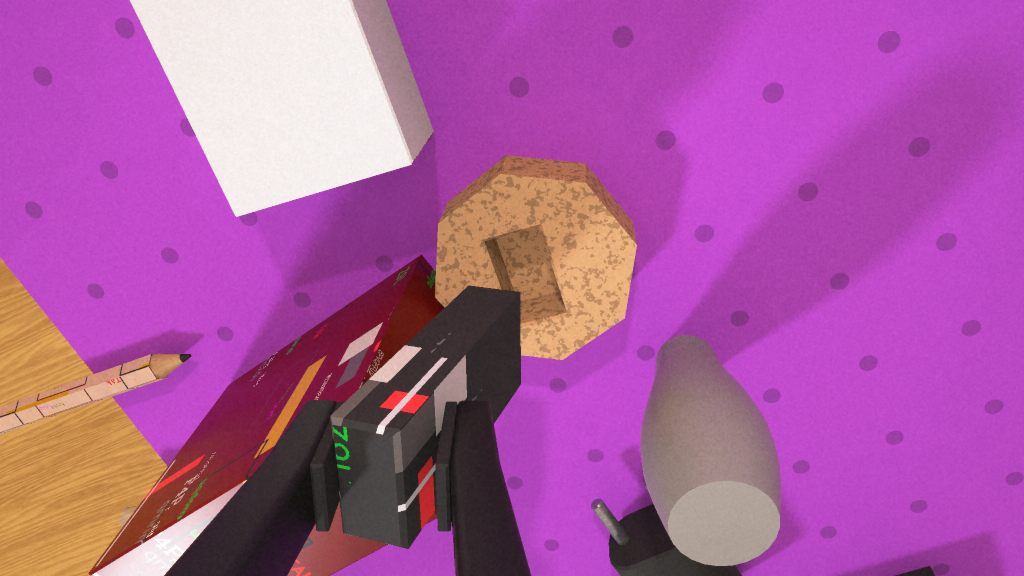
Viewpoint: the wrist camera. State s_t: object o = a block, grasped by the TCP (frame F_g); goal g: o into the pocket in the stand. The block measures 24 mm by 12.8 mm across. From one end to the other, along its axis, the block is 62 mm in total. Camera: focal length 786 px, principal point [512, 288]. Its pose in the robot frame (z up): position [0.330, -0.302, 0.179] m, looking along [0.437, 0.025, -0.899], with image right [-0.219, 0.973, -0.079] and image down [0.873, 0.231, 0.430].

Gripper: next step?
Tilt the block's back end 15° right, pivoting on its tip. Turn it 17° counterclockwise, as seen from its back end. Move the block 5.0 mm right. Then guide it straight in.
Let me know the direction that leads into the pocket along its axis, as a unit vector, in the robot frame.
[0.00, 0.00, -1.00]
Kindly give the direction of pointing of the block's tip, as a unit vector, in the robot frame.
[0.00, 0.26, -0.97]
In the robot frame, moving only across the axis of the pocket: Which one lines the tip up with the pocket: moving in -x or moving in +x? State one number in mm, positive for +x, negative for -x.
-0.6
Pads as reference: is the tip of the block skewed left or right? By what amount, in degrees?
Right, 19°
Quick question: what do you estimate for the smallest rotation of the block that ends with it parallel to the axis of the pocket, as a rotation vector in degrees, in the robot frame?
[-15, 0, 0]
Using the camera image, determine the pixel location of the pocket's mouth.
[526, 278]
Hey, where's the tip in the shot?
[496, 334]
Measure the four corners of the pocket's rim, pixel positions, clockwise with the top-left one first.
[484, 242], [539, 227], [566, 313], [513, 326]
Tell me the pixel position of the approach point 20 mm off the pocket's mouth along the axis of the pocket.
[521, 312]
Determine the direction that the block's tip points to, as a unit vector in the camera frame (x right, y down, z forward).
[0.33, -0.36, 0.87]
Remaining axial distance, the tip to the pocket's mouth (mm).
32.7 mm
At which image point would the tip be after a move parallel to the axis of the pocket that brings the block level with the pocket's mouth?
[507, 276]
